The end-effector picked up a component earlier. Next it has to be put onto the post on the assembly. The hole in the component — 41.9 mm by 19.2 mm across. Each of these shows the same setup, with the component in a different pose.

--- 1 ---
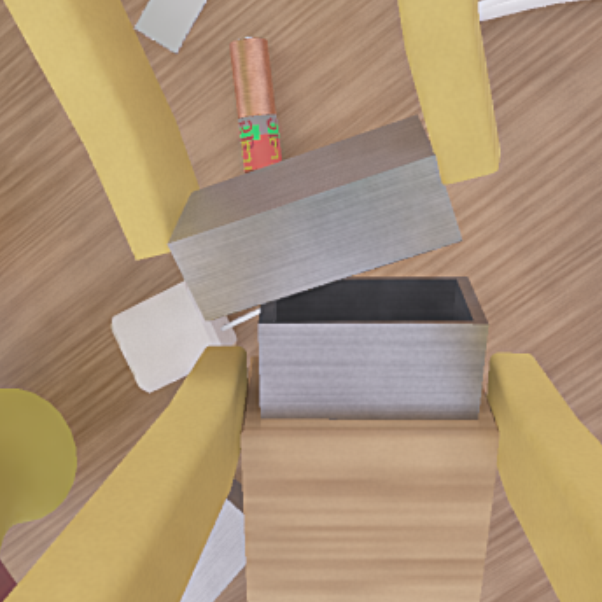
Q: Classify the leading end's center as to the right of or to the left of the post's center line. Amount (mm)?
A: 7.5 mm left
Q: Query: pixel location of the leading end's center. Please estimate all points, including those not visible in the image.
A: [330, 252]
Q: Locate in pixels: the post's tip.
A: [369, 298]

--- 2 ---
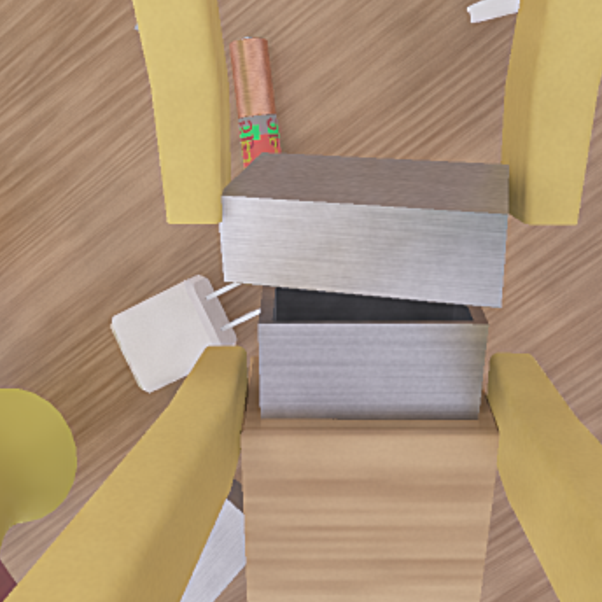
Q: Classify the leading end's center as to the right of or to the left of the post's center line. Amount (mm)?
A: 0.4 mm left
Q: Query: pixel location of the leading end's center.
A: [369, 264]
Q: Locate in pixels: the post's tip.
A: [369, 298]

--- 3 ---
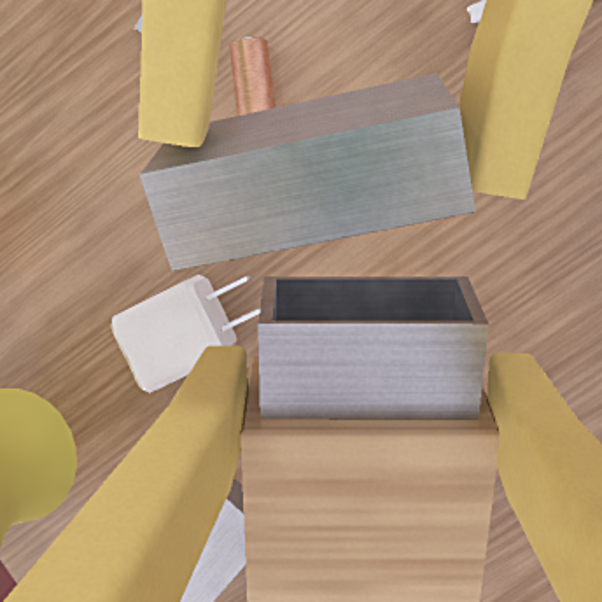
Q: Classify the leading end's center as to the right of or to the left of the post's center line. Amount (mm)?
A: 8.7 mm left
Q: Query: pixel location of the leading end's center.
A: [321, 213]
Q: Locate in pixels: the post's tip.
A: [369, 298]

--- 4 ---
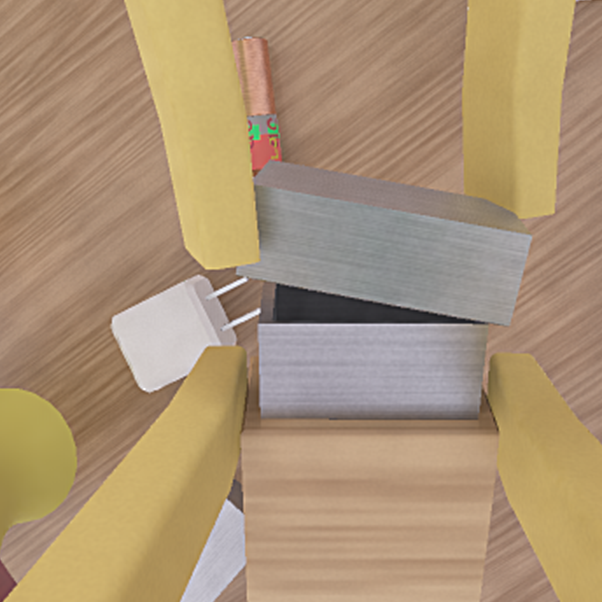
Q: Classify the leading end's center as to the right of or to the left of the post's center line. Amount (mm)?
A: 0.2 mm right
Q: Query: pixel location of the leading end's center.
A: [371, 278]
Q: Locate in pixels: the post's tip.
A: [369, 298]

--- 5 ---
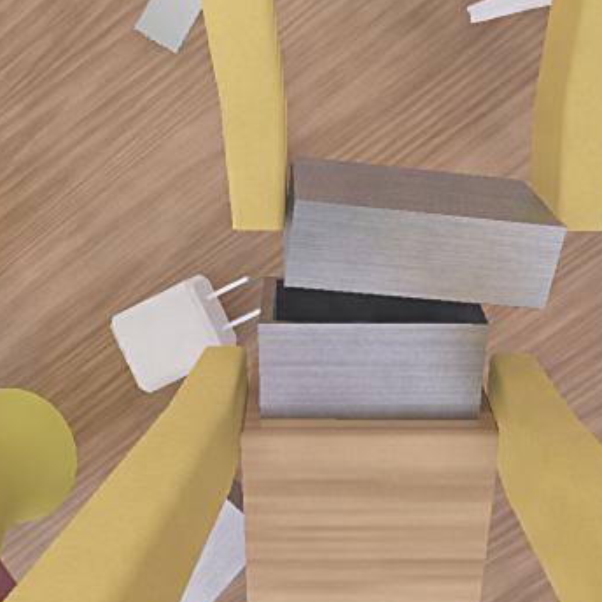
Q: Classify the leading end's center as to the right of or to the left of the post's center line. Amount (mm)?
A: 6.3 mm right
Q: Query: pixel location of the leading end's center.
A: [405, 268]
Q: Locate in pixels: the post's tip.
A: [369, 298]

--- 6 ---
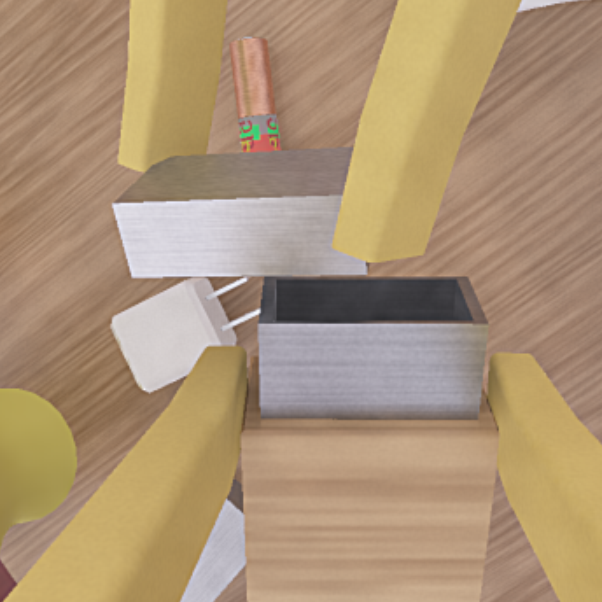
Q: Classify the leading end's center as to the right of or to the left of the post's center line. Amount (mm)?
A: 21.1 mm left
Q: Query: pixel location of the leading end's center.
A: [261, 247]
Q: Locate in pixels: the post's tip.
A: [369, 298]

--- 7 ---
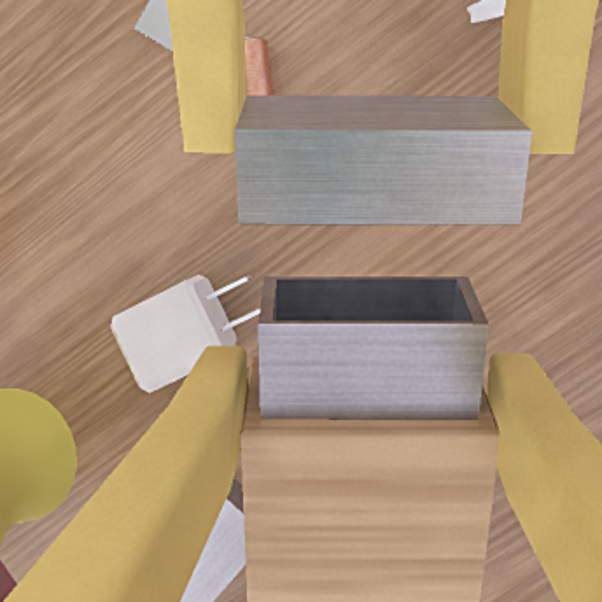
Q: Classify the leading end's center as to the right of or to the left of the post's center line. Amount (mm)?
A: 0.0 mm
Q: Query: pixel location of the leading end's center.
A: [373, 199]
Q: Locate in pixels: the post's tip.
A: [369, 298]
